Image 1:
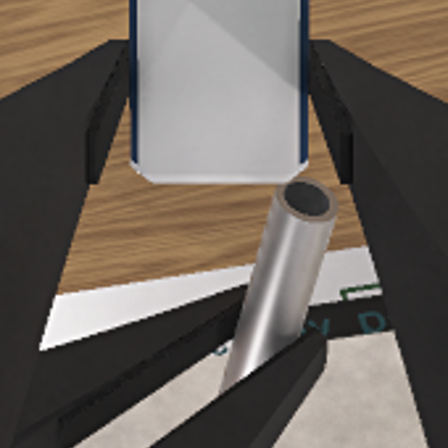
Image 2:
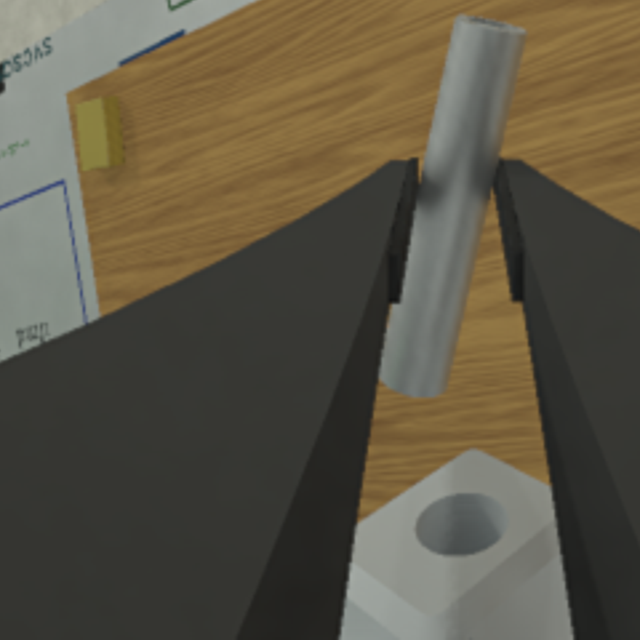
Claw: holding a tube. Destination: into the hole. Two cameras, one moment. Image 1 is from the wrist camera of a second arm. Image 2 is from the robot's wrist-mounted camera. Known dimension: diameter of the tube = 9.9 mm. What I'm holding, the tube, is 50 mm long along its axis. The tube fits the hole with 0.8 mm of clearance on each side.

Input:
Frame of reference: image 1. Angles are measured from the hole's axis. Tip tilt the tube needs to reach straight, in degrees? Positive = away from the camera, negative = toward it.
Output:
+12°
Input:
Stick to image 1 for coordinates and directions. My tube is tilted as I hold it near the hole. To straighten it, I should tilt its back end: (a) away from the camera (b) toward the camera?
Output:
b
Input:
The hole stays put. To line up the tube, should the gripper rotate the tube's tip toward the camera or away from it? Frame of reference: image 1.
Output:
Rotate the tip 12° away from the camera.
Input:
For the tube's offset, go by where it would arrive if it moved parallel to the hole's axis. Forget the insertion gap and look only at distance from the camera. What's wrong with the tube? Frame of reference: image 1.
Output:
Too far from the camera.
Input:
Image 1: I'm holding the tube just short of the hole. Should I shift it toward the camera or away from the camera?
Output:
I should shift it toward the camera.
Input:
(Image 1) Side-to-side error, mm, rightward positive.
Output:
13.9 mm
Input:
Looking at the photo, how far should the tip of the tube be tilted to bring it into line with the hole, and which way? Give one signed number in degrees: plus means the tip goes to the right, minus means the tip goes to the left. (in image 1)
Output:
-12°
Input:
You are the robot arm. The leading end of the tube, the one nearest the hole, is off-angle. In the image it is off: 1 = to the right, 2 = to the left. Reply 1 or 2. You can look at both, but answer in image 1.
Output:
1
